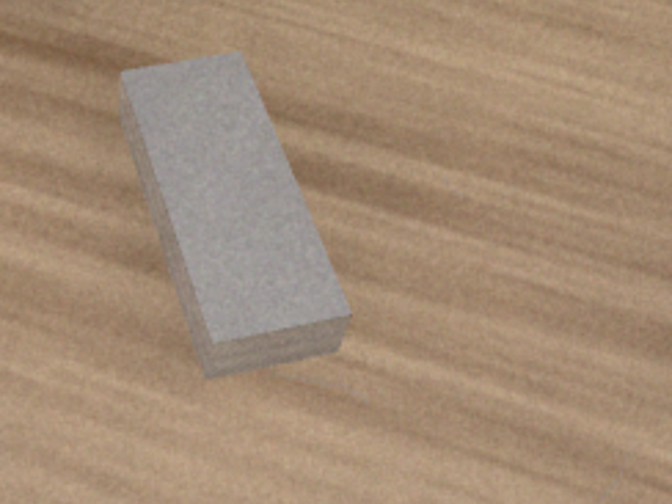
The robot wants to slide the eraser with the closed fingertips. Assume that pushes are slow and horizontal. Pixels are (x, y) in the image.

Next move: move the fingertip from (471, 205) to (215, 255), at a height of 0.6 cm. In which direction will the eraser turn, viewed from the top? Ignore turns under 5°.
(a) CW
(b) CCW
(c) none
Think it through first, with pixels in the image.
In the image, it goes mostly left.
The center of mass is at (224, 205).
The push's line passes below the center of mass.
Pushing left, below the center of mass, turns it clockwise.
Answer: a
